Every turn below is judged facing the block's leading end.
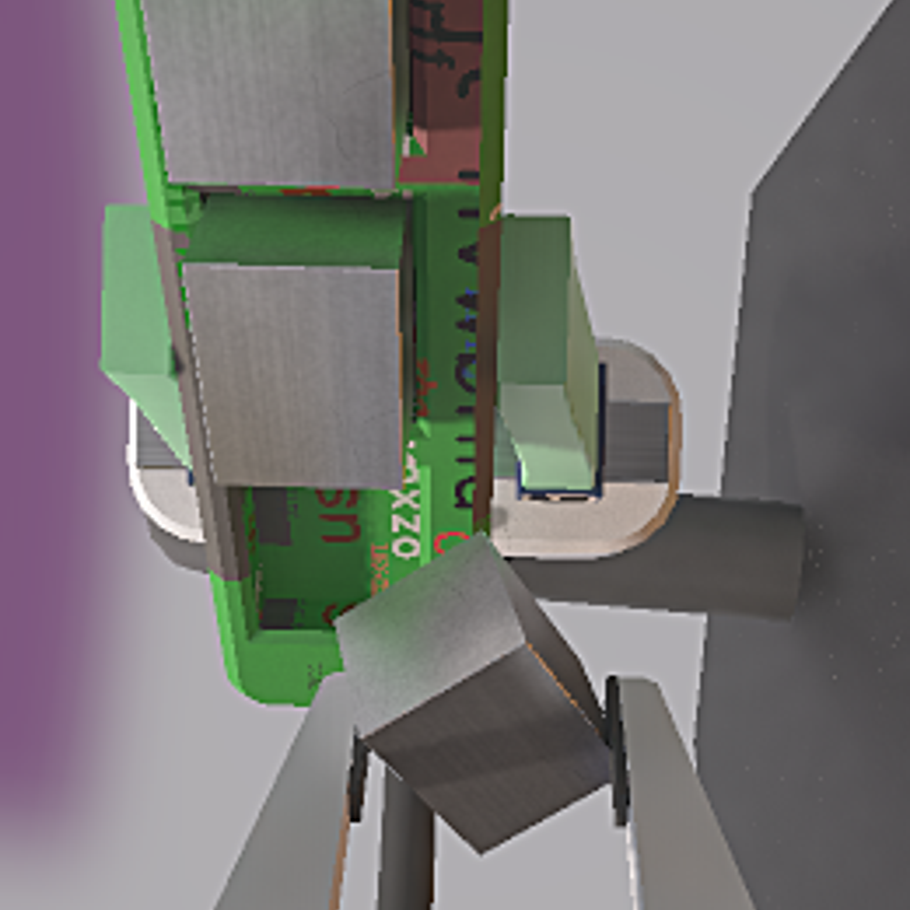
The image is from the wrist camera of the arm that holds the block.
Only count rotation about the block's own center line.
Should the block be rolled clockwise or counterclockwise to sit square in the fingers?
Counterclockwise
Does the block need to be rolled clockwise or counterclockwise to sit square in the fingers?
Counterclockwise
